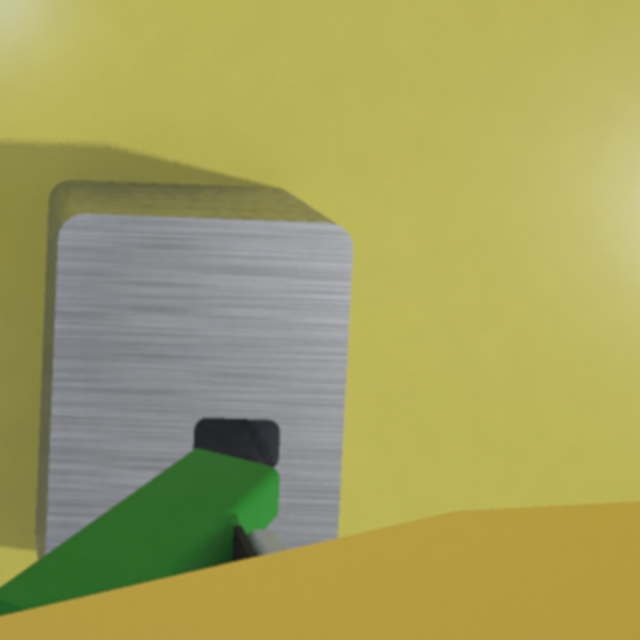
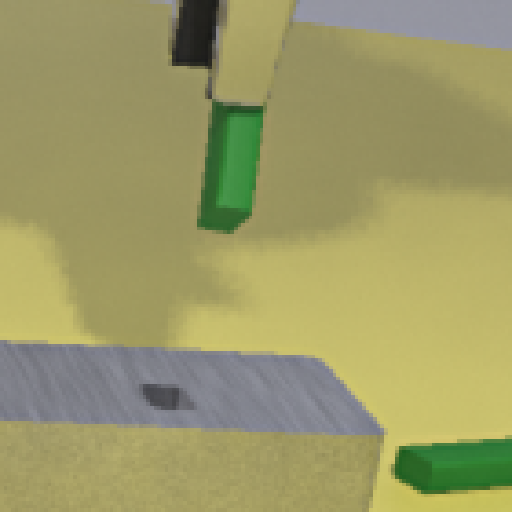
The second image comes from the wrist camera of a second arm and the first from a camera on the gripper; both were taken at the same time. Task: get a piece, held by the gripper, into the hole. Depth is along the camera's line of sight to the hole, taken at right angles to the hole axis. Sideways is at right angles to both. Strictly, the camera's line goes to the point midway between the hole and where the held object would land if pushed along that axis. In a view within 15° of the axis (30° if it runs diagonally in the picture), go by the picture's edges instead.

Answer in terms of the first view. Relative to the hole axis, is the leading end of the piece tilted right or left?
Right
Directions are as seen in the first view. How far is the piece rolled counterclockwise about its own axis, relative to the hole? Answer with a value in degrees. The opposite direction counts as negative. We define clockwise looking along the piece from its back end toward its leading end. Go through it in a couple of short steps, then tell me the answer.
Across its leading end, its midline runs from (188, 472) to (279, 495)
Matched to the hole, that would run from (188, 472) to (279, 495)
So it's rolled about 0°
Answer: 0
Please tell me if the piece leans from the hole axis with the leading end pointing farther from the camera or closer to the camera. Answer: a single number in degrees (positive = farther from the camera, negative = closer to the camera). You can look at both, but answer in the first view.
23
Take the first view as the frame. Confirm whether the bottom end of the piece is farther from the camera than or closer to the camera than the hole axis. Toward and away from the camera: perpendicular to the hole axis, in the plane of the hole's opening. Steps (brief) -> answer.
The first view: leading end at (232, 483), hole at (236, 444)
The second view: leading end at (224, 220), hole at (167, 397)
Let g be the gap along the axis, d the offset away from the first view's camera, and s the offset to the right in the first view
s ≈ -2.3 mm
In the first view it looks 2.9 mm out along the axis: 0.46 g + 0.89 d + 0.02 s = 2.9
In the second view it looks 22.3 mm out along the axis: 0.96 g - 0.2 d - 0.2 s = 22.3
Solving: g = 21.2 mm, d = -7.6 mm
Answer: Closer
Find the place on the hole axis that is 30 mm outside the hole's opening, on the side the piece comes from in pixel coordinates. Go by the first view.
(317, 595)
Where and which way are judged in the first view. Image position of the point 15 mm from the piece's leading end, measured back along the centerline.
(174, 534)
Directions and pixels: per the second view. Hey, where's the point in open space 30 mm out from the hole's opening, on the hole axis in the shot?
(203, 156)
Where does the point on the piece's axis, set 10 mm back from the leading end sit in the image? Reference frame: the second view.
(233, 142)
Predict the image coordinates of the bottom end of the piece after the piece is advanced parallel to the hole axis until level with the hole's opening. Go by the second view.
(198, 385)
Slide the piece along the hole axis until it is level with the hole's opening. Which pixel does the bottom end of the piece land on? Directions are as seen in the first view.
(190, 396)
